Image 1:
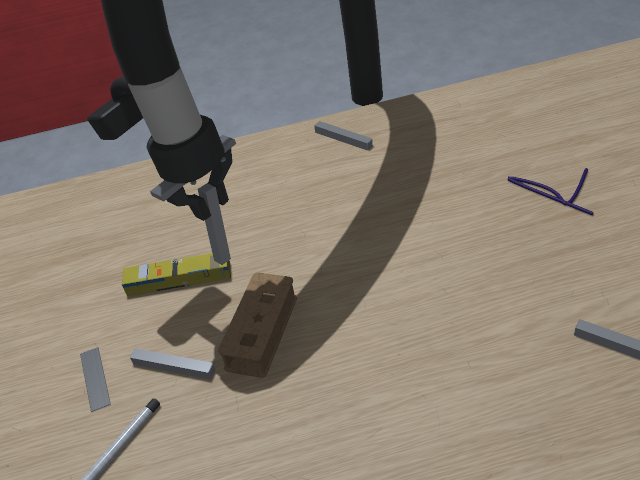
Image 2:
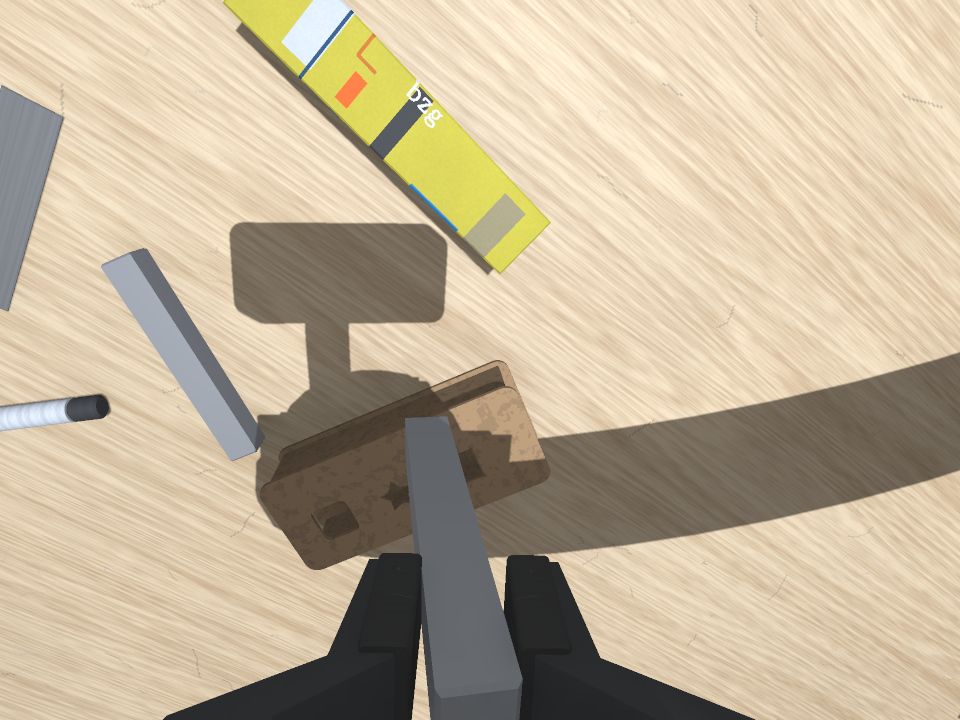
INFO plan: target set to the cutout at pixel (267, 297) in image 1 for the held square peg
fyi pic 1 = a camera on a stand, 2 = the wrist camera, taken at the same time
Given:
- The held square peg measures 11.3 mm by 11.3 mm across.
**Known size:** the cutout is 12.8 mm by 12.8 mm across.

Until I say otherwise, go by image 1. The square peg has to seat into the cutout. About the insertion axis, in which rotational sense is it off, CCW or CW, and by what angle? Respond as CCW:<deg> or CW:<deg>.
CW:25

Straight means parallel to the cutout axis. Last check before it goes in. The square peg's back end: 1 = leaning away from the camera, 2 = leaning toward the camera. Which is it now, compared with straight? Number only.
1

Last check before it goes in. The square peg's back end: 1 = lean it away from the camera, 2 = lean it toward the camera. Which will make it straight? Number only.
2

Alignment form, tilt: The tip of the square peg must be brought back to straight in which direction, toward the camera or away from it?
The tip must be brought back 5° away from the camera.

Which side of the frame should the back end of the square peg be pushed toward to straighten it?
Left

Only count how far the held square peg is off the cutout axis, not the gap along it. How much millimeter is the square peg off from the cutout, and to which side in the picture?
31.2 mm to the left

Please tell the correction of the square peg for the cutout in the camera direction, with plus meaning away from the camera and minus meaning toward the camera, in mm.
-23.6 mm

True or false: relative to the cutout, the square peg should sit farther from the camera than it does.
False

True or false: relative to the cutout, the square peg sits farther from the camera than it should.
True
